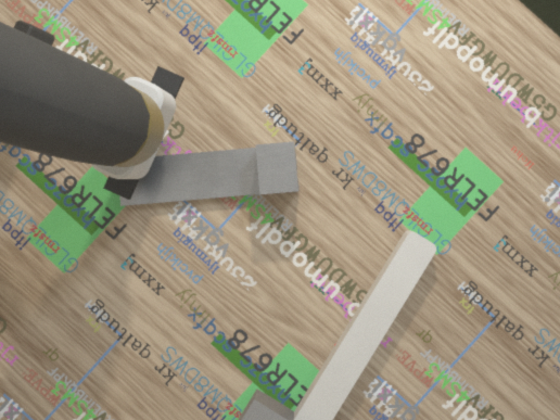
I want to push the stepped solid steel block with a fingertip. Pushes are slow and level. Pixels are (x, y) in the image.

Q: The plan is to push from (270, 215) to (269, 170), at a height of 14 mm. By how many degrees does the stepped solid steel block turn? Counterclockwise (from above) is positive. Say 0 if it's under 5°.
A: 23
